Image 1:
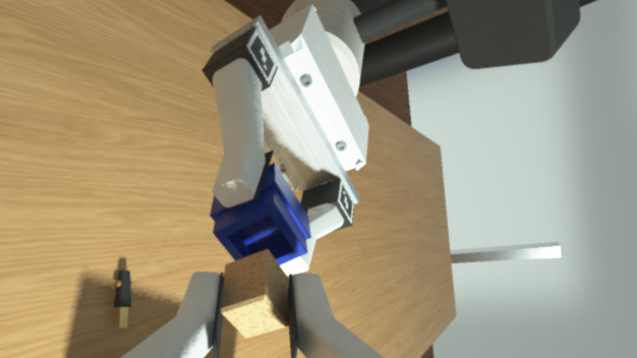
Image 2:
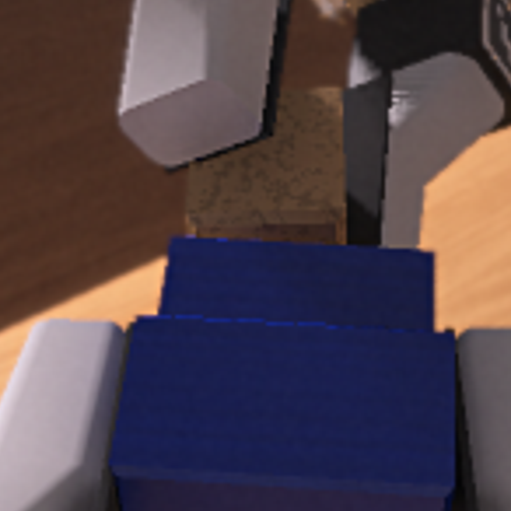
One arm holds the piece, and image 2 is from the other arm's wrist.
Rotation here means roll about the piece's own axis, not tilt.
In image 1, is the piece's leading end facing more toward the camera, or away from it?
Away
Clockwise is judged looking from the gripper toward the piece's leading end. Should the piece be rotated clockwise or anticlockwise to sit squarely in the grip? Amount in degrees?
30° clockwise
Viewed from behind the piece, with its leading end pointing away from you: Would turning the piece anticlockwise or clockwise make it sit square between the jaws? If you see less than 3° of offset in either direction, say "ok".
Clockwise
